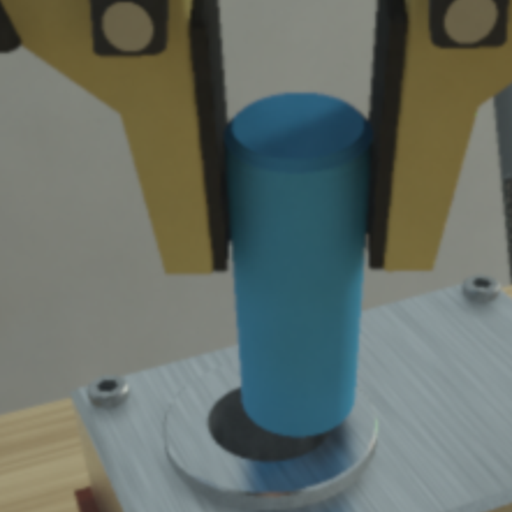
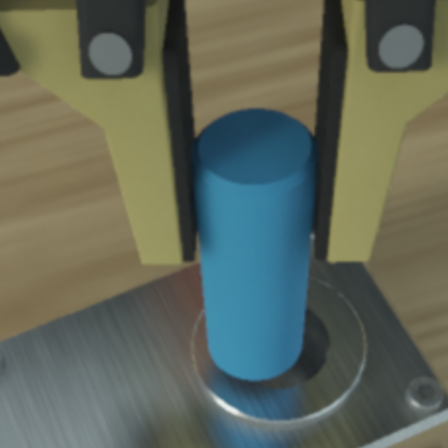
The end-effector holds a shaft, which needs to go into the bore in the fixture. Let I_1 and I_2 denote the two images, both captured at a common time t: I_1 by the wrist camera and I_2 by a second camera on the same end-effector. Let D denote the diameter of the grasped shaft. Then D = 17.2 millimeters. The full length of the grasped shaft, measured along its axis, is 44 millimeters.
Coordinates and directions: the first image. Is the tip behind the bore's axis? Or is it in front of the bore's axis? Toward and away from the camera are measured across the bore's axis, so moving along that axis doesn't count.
Behind
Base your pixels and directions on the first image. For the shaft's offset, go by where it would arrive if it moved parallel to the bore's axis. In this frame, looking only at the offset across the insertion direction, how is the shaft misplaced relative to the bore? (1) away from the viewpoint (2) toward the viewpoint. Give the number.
1
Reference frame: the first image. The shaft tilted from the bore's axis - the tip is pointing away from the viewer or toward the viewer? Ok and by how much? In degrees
Away, 6°
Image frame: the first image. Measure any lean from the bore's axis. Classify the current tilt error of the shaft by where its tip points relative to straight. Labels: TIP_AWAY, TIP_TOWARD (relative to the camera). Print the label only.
TIP_AWAY
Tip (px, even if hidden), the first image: (298, 400)
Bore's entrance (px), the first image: (269, 419)
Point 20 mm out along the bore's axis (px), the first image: (267, 307)
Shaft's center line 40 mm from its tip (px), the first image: (298, 155)
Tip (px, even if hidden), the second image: (255, 344)
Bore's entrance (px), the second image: (278, 343)
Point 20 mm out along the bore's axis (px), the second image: (281, 280)
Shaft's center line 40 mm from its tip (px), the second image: (254, 168)
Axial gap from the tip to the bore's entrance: 2.4 mm
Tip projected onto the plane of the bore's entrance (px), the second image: (255, 351)
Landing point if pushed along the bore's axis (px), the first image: (298, 412)
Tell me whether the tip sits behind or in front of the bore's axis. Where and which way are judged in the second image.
In front
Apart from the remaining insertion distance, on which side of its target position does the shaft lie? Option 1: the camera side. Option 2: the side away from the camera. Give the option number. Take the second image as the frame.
1
